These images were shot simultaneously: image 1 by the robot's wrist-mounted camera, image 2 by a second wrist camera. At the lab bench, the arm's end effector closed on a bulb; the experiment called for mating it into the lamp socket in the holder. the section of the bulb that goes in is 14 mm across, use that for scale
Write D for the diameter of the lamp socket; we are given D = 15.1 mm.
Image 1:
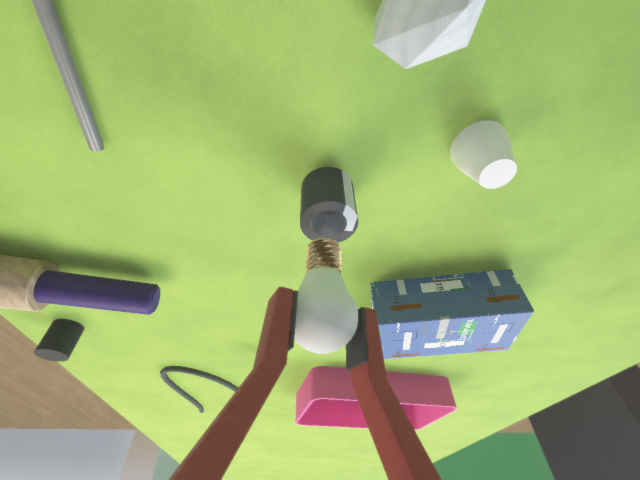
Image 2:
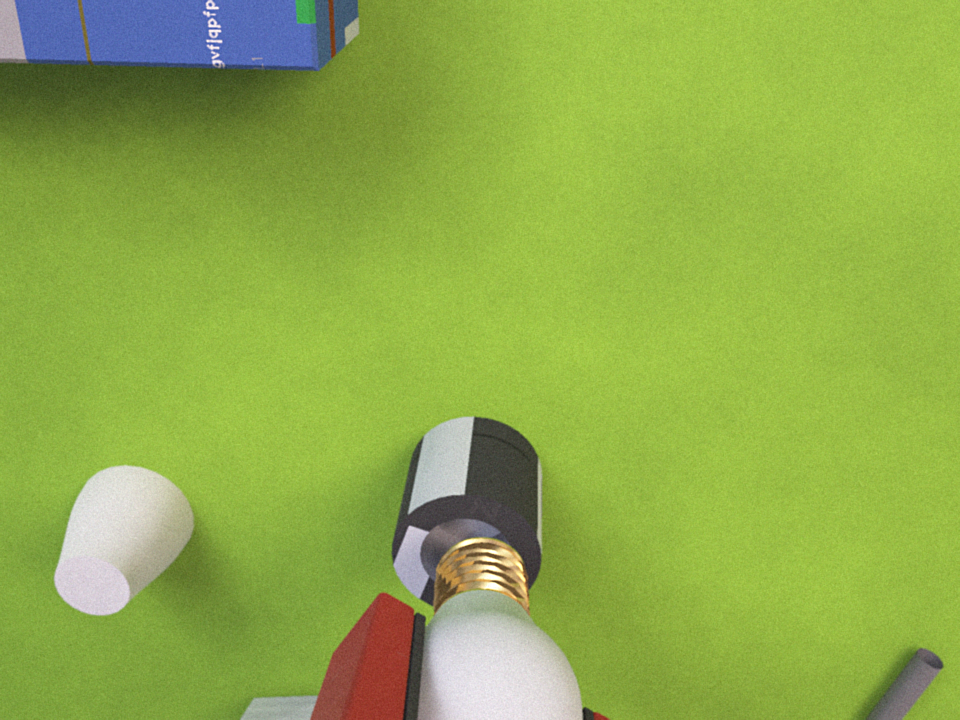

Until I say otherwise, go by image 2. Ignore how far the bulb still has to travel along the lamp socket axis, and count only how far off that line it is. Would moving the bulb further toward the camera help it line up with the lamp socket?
No
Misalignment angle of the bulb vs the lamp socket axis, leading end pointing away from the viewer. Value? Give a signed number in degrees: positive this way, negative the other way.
5.8
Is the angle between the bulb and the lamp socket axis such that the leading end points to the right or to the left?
left
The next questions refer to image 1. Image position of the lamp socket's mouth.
[329, 224]
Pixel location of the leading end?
[324, 247]
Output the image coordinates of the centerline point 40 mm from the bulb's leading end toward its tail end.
[321, 346]
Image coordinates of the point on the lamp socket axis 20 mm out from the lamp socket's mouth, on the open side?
[331, 261]
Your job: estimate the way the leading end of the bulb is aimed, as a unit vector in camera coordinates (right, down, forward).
[0.02, -0.79, 0.61]
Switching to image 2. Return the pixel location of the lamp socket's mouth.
[466, 556]
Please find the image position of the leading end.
[481, 574]
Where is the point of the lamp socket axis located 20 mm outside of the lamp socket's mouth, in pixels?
[456, 645]
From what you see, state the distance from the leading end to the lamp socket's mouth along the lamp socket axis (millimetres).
9.1 mm
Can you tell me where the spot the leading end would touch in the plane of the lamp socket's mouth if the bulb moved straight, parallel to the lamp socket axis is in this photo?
[484, 537]
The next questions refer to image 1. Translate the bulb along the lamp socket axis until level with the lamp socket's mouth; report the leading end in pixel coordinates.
[323, 231]
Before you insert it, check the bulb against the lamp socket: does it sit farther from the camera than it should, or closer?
Farther
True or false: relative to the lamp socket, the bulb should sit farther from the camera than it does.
False
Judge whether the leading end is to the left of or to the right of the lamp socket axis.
left
